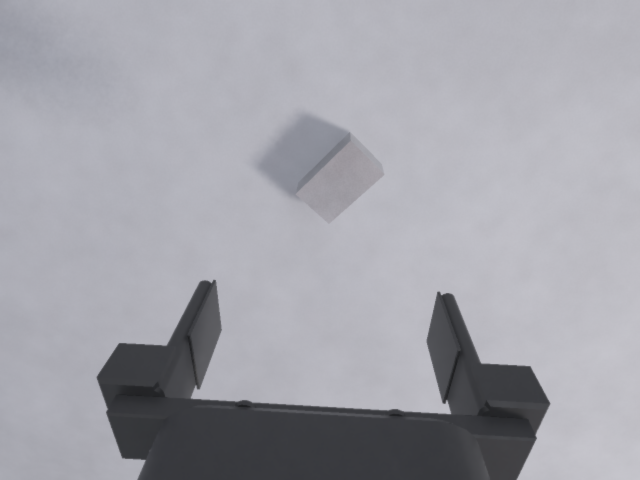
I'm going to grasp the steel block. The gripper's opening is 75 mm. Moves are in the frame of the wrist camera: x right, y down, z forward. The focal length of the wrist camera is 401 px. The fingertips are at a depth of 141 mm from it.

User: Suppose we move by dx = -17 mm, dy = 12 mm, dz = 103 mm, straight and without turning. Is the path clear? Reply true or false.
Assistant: true

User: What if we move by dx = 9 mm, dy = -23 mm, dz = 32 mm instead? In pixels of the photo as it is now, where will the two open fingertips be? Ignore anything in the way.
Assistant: (258, 240) and (432, 249)

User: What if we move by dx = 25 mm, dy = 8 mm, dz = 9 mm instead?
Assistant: (290, 323) and (490, 334)

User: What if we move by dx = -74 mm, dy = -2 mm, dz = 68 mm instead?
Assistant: (110, 280) and (252, 288)

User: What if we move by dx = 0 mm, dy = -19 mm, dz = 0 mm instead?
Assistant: (219, 251) and (431, 261)

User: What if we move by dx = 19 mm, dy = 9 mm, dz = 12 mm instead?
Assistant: (276, 324) and (472, 335)

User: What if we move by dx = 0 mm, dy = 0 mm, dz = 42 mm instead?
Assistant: (242, 291) and (405, 300)

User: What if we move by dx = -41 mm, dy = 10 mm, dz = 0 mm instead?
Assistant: (104, 332) and (315, 344)
